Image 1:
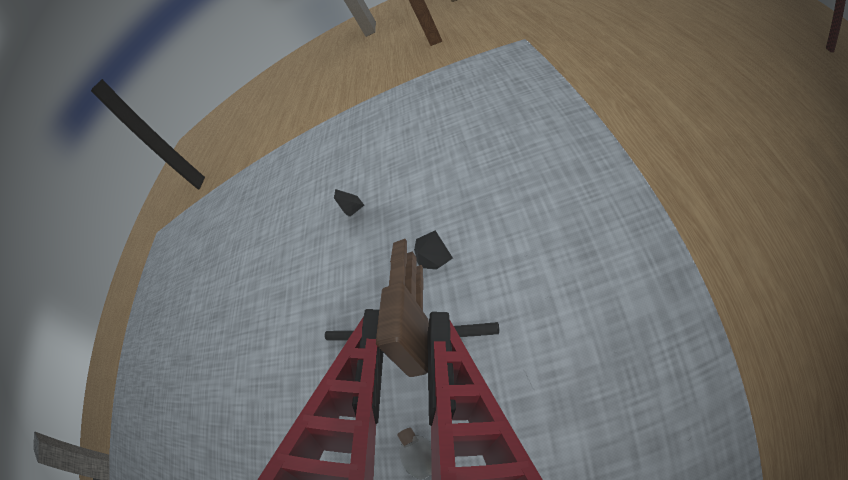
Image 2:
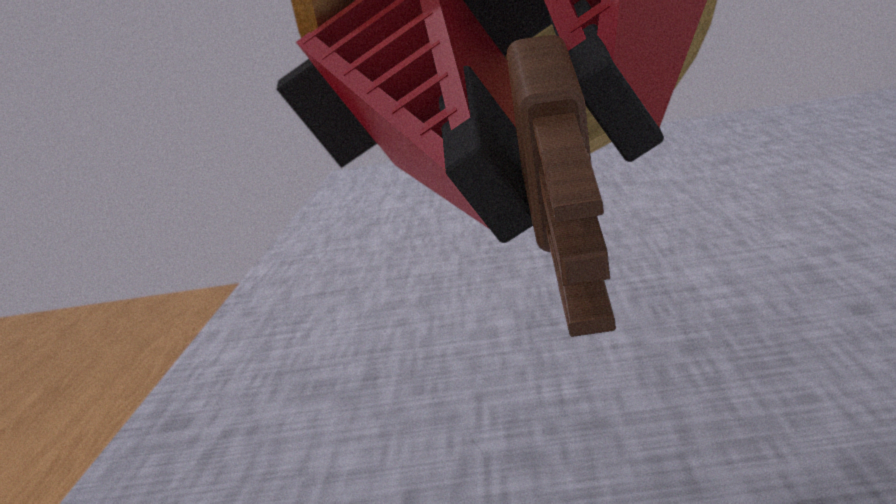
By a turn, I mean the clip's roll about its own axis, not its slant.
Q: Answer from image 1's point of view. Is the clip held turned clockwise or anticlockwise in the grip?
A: anticlockwise

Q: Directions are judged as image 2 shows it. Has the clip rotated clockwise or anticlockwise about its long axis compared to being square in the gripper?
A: clockwise

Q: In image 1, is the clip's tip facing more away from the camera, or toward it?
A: away

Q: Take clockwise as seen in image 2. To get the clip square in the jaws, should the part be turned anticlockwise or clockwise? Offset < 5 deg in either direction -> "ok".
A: anticlockwise
